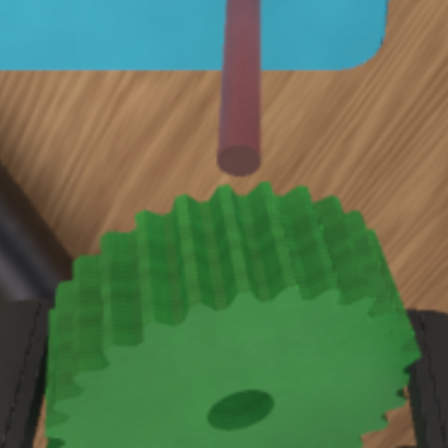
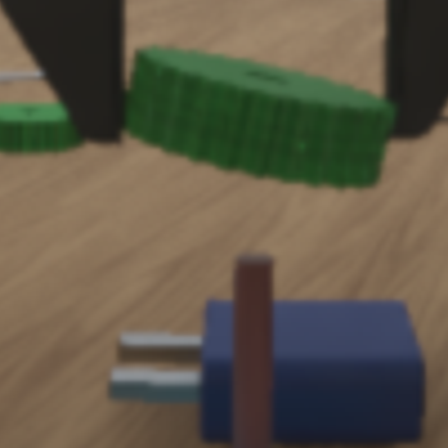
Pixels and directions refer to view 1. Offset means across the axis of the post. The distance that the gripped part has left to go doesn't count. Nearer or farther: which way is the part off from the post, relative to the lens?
Farther

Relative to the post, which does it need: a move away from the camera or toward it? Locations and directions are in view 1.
toward

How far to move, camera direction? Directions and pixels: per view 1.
3.3 mm toward the camera.

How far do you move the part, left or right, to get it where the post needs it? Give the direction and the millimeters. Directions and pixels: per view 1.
1.5 mm right

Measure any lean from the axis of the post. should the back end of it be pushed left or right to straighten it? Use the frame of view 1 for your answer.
left

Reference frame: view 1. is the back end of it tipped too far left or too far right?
right

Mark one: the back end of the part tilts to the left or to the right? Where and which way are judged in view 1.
right
